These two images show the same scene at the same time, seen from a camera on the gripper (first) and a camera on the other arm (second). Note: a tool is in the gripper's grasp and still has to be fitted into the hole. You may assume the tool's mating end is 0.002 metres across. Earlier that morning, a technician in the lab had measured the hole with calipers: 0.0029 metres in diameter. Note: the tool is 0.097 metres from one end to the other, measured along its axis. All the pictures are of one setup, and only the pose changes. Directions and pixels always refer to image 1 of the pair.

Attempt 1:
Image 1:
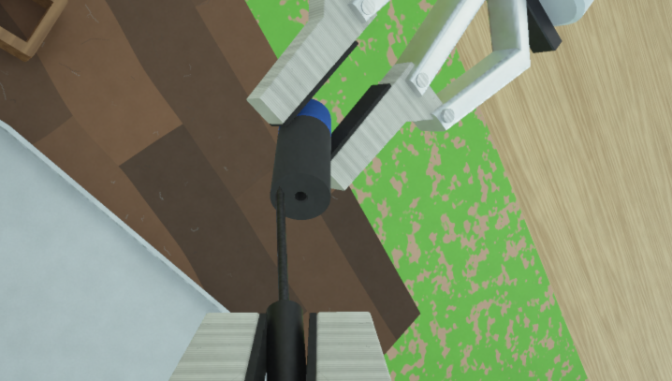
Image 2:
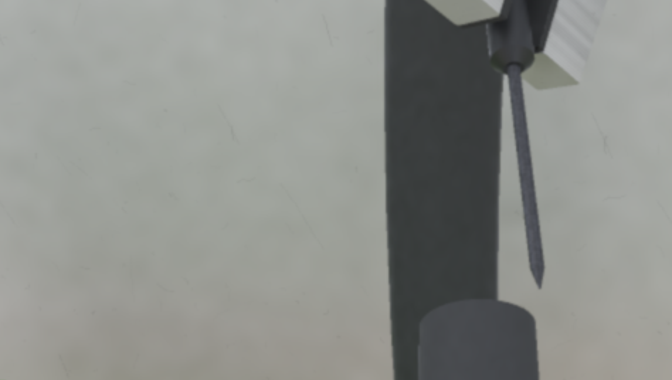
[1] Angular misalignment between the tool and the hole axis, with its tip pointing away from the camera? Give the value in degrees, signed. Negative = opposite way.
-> 1

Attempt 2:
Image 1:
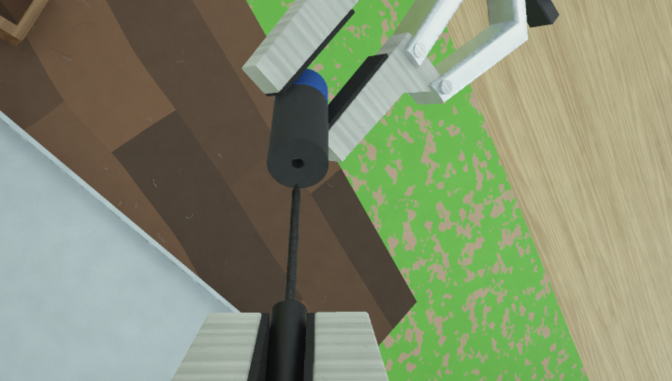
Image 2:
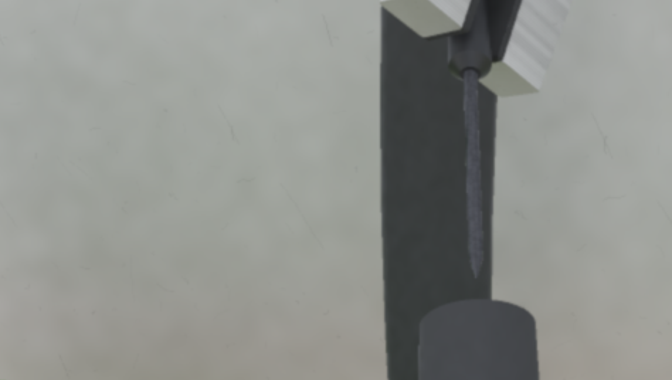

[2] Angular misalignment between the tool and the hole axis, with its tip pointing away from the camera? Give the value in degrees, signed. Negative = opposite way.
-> 0

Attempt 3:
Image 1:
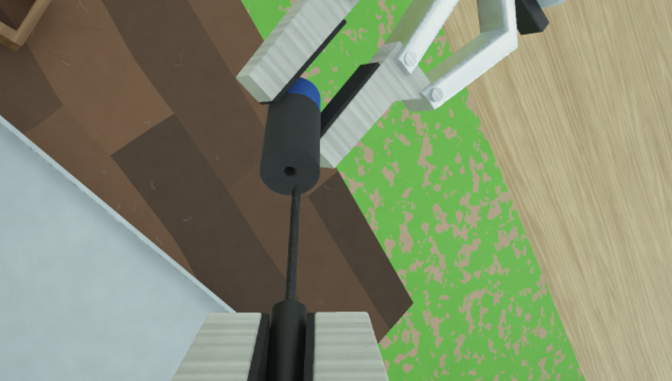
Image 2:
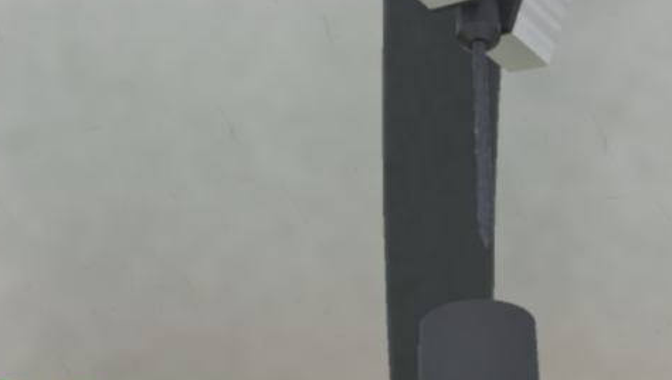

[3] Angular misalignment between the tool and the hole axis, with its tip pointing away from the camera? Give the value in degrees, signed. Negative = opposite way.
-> 0
